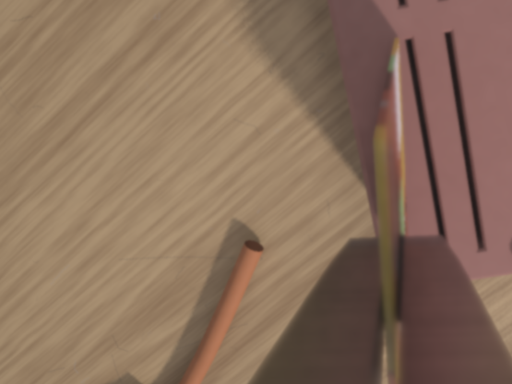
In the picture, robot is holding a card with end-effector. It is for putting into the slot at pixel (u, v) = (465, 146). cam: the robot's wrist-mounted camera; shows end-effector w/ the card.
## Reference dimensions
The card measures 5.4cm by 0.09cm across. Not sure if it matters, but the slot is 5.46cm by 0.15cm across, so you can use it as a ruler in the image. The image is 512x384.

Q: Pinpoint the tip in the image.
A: [402, 151]

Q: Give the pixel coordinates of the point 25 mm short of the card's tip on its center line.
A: [400, 186]

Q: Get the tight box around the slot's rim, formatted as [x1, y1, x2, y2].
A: [444, 35, 483, 247]

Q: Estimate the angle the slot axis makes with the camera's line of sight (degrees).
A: 17

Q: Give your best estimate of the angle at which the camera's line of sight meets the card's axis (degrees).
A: 17

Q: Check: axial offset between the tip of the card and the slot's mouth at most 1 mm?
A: Yes

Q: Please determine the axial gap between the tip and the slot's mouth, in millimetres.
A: 0.2

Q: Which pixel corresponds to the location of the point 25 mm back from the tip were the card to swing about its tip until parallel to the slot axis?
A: [400, 186]

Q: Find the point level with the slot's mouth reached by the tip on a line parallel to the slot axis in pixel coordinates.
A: [402, 151]

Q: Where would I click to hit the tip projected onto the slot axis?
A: [465, 146]

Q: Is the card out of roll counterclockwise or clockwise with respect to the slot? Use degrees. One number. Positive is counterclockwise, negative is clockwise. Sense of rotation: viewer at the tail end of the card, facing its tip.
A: -7

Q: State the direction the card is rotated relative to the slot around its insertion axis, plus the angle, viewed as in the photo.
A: clockwise, 7°
